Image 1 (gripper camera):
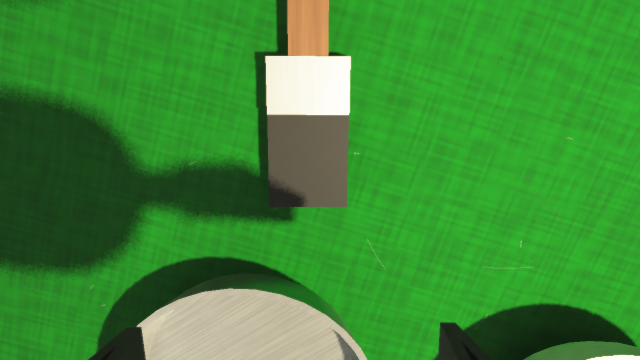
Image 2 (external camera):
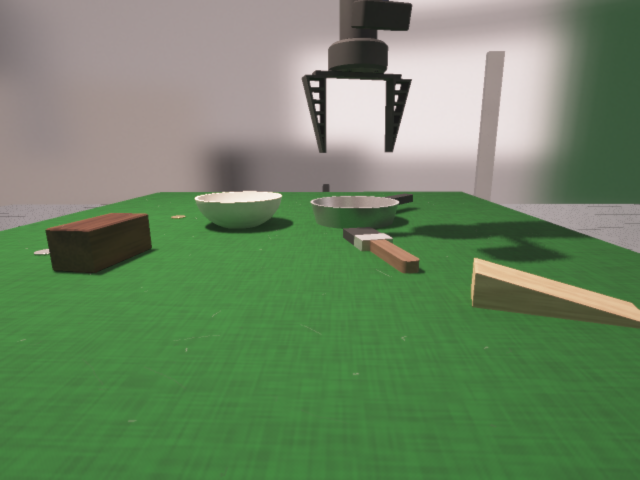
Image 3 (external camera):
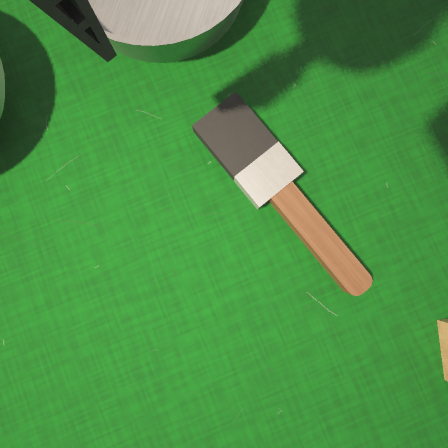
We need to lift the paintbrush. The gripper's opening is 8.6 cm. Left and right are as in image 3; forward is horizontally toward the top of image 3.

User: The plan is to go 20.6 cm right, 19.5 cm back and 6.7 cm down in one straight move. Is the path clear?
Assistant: Yes
